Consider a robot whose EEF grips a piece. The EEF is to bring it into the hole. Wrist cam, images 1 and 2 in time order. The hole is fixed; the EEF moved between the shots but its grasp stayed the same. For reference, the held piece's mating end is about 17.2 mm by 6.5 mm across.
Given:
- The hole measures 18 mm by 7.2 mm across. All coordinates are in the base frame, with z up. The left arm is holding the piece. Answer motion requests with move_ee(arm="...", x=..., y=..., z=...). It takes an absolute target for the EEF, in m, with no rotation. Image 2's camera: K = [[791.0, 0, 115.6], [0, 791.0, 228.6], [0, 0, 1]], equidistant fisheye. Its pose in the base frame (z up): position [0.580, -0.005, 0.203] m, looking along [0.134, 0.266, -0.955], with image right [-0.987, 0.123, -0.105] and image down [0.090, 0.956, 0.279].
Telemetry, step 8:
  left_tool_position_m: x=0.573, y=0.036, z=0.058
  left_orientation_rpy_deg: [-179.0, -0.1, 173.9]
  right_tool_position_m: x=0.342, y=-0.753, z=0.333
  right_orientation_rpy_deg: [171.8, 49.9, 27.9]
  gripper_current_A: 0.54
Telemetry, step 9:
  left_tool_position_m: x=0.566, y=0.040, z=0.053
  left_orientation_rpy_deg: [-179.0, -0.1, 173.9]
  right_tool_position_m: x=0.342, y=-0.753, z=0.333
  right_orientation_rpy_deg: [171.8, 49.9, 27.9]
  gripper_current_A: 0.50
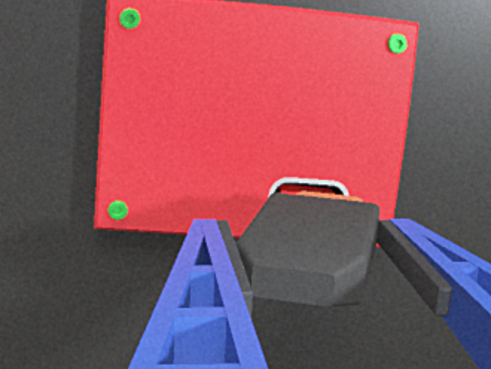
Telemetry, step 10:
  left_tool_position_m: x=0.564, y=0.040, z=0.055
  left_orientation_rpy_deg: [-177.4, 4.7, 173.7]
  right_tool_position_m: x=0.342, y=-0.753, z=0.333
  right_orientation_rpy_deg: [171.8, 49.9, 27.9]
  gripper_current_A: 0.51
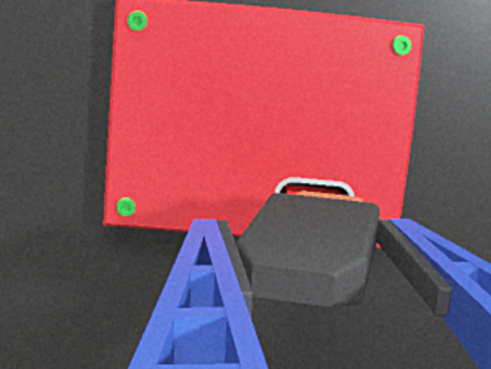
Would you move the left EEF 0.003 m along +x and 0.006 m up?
move_ee(arm="left", x=0.567, y=0.040, z=0.061)

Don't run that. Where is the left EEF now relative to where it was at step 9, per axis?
x=-0.002, y=0.000, z=0.002
